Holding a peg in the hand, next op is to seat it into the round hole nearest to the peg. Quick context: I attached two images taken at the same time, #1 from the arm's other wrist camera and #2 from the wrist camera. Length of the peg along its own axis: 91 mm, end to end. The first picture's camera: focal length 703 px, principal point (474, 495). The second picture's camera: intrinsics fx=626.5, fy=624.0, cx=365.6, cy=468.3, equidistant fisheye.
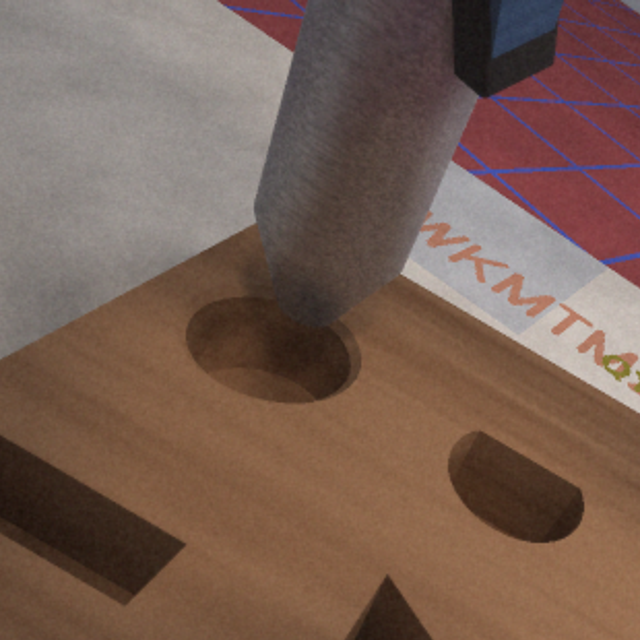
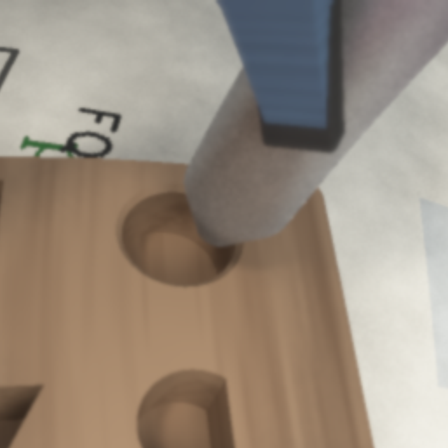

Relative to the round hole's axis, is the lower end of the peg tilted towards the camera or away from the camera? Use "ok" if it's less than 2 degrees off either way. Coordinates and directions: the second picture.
ok

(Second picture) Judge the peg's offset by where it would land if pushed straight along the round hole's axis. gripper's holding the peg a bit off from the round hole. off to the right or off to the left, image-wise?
to the right

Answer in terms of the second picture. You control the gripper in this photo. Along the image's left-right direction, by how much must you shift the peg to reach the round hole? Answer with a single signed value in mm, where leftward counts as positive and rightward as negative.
+7.9 mm

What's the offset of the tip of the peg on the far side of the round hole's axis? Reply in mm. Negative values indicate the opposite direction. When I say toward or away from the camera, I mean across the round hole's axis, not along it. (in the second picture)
1.8

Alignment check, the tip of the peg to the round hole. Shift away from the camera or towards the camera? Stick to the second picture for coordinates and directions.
Towards

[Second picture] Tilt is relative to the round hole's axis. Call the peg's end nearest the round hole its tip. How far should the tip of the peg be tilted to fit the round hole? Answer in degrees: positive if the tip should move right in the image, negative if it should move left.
+5°

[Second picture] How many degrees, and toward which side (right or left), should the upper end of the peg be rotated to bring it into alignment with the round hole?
5° to the left
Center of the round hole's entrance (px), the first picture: (273, 340)
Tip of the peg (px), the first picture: (305, 309)
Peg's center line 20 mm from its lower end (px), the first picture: (339, 212)
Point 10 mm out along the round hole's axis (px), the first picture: (283, 294)
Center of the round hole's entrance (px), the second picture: (180, 232)
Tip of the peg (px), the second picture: (216, 228)
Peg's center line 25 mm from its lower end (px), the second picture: (256, 167)
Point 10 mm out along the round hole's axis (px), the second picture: (189, 207)
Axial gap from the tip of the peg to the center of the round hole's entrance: 3.7 mm
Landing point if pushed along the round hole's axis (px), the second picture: (212, 237)
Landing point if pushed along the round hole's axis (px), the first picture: (302, 324)

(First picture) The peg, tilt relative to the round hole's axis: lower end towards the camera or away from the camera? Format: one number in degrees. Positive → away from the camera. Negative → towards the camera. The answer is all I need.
-3

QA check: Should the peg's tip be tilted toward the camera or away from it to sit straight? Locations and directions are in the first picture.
The tip should be tilted 3° away from the camera.

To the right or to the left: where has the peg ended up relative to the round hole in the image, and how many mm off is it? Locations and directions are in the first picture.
To the right, 4.3 mm

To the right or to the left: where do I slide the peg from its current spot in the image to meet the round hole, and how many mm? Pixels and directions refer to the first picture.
To the left, 4.3 mm
